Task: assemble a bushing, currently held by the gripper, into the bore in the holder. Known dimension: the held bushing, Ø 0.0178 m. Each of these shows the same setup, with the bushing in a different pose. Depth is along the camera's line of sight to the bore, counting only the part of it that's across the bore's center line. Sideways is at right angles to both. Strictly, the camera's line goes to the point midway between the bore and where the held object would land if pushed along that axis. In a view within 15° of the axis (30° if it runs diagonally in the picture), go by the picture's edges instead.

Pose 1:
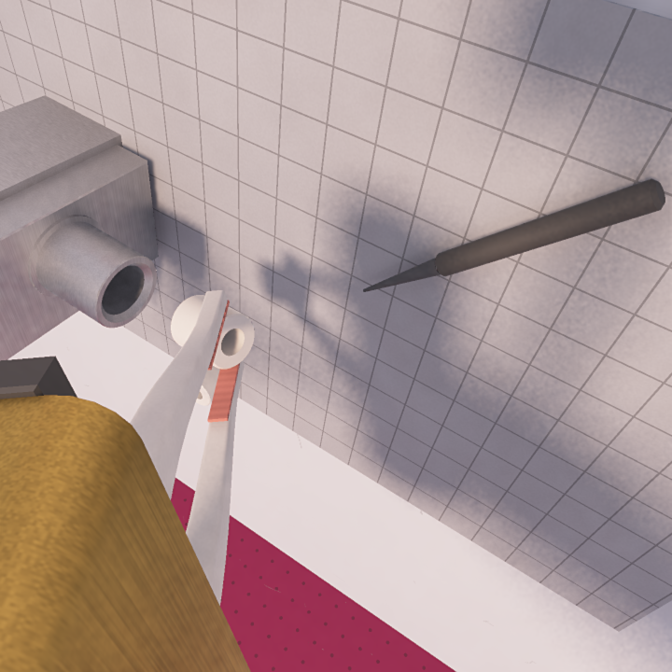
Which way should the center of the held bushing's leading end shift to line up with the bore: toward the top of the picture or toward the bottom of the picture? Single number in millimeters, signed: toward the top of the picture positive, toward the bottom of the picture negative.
-4

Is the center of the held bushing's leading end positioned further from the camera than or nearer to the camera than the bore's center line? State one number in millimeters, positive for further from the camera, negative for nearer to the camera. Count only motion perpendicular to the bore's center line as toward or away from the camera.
-5

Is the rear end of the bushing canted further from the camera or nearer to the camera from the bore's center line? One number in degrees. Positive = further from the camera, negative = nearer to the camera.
-20

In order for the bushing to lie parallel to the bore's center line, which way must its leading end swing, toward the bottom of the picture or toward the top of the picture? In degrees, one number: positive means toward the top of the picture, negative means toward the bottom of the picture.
2

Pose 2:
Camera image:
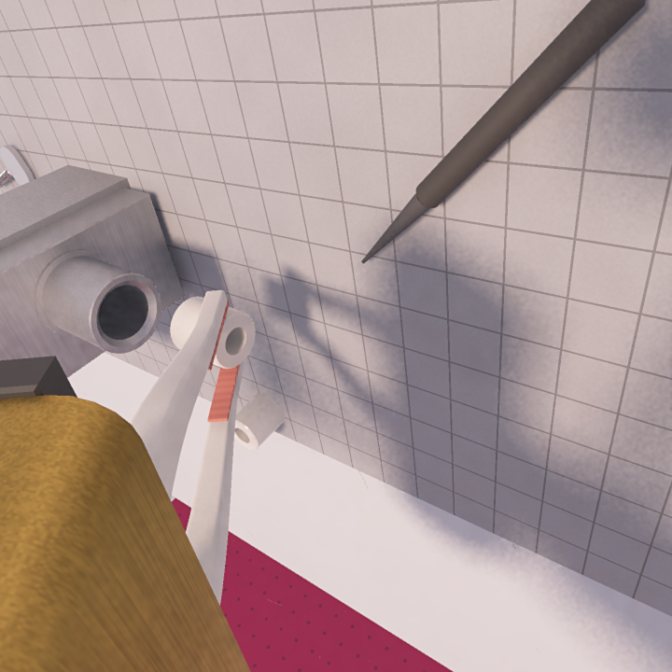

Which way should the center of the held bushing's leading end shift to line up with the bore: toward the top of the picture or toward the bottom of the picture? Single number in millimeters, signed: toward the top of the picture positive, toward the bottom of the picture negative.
-5

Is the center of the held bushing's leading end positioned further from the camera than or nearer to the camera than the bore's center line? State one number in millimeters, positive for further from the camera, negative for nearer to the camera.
5

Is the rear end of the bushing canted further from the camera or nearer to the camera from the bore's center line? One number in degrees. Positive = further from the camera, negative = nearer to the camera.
0

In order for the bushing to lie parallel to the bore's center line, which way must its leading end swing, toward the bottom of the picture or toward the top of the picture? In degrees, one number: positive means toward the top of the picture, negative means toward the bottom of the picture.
0

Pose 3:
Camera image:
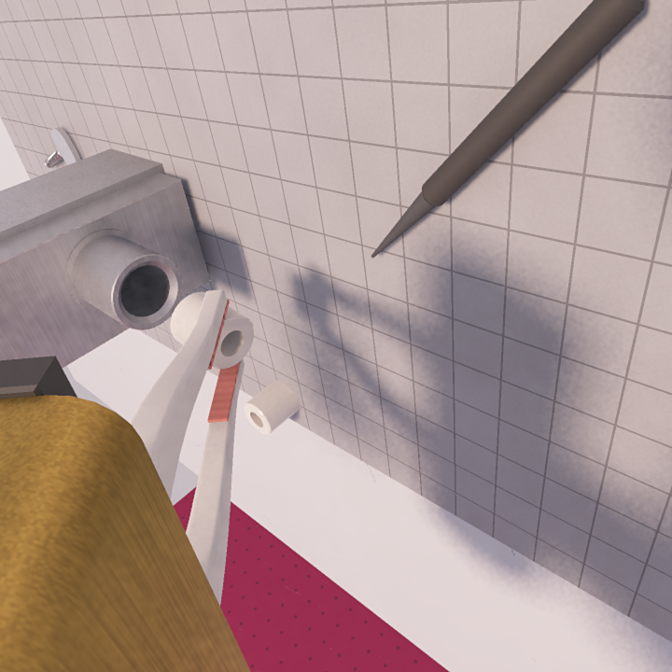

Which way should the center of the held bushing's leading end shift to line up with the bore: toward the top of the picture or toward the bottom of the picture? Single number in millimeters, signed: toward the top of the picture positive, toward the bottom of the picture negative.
0

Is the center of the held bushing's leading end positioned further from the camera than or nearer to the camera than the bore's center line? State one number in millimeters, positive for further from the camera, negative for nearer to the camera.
0

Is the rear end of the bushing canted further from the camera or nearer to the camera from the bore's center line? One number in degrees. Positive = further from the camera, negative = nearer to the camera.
3

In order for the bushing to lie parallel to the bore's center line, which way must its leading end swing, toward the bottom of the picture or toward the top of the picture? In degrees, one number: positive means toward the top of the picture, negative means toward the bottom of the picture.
-4

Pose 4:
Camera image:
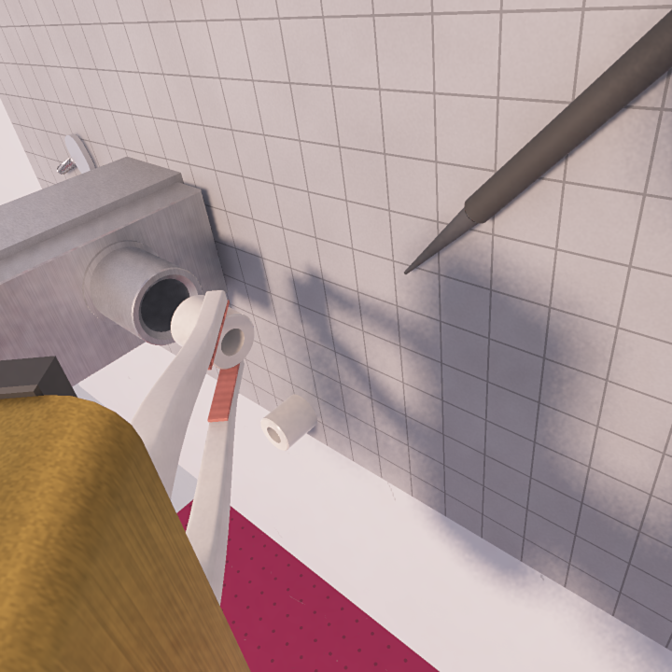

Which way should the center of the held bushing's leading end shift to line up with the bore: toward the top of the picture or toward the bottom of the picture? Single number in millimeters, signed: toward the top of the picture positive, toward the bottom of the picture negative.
0

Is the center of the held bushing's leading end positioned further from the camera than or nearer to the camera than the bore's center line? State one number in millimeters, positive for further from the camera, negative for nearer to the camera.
0

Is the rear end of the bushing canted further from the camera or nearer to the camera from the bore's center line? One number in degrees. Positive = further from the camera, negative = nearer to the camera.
0

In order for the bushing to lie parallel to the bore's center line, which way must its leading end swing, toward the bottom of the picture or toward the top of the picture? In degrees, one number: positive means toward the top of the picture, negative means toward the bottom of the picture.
0

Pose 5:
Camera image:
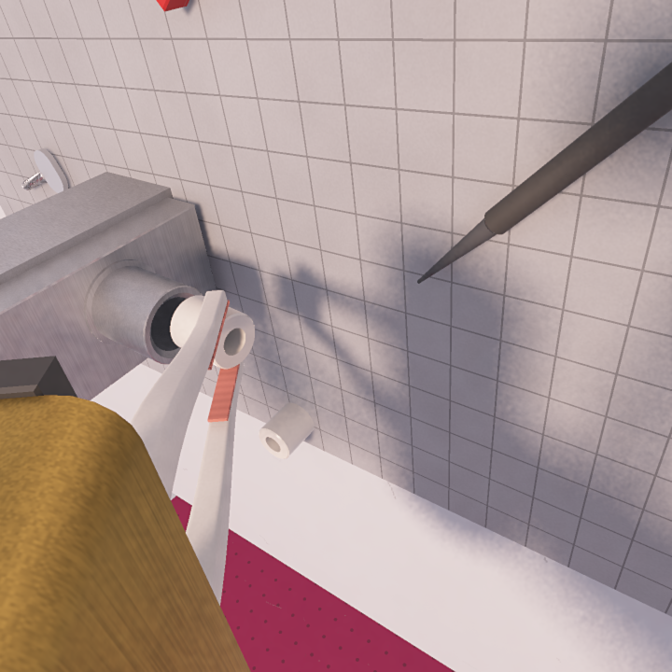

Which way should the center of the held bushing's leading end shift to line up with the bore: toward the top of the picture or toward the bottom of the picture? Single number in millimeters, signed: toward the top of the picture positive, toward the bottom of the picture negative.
-3

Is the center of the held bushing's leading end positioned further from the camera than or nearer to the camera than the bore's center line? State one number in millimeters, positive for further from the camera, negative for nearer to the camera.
-4

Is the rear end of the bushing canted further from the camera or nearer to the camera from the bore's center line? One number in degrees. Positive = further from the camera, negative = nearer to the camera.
-2

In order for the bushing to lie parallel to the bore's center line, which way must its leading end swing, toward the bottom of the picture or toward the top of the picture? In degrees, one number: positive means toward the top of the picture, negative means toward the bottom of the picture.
-2

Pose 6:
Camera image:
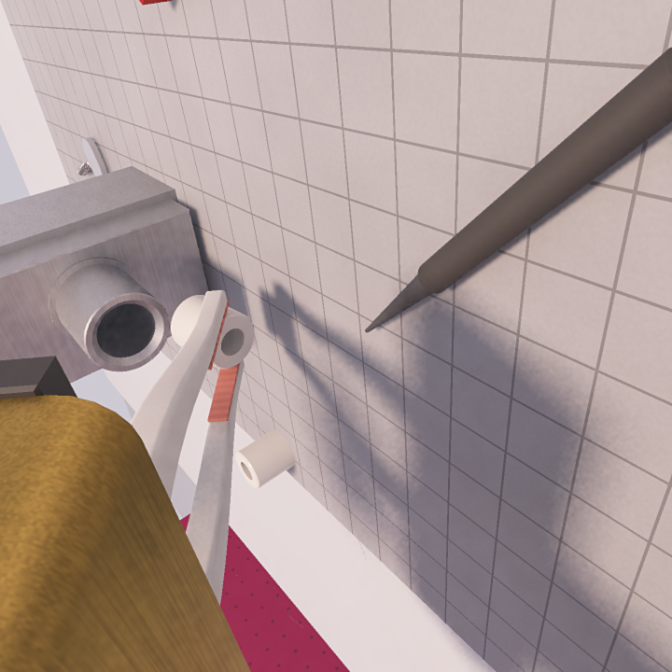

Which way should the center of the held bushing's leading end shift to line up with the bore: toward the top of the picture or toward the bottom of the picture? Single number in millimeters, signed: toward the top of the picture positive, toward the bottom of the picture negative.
-17

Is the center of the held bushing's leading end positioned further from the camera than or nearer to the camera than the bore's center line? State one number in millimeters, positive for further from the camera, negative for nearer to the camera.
7

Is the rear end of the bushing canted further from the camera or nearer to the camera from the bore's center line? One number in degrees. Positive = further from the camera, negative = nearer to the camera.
3

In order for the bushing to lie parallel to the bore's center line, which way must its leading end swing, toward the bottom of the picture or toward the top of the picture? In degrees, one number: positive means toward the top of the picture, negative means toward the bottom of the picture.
8

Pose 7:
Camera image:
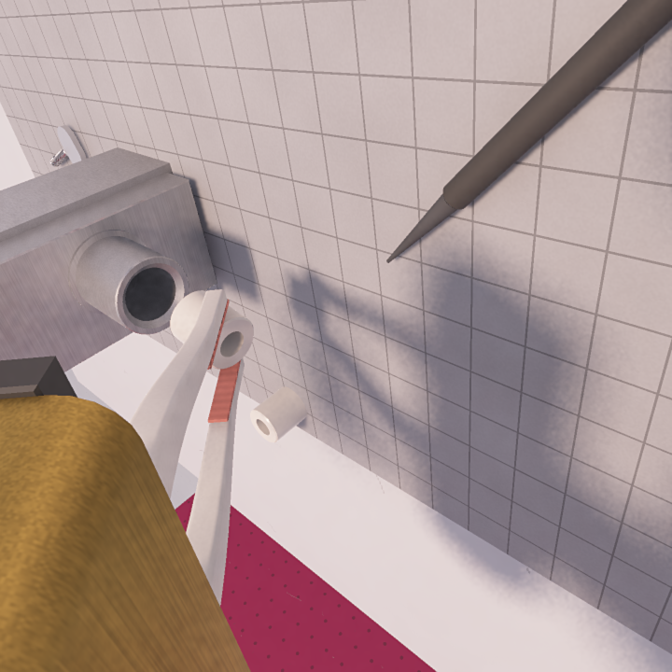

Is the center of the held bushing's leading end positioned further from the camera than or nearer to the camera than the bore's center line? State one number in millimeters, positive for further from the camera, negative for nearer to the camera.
3

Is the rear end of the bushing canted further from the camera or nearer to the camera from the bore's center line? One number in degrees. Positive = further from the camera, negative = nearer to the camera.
6

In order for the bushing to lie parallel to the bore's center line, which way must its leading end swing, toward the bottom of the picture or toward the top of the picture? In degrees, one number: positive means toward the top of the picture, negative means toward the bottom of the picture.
-6

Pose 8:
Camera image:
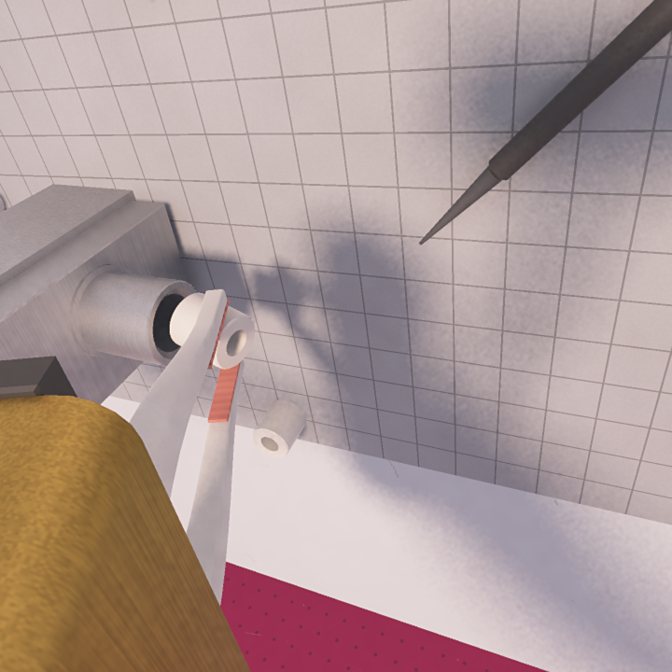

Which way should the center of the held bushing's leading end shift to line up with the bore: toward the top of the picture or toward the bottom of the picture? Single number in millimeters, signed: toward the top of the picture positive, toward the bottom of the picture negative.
-2

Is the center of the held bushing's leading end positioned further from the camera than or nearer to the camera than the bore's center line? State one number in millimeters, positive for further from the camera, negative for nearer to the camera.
1

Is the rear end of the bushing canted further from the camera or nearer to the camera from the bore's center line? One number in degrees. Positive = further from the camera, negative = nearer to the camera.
-4

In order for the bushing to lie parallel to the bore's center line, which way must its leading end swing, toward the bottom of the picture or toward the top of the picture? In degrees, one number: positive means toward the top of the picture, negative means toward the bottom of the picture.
-14
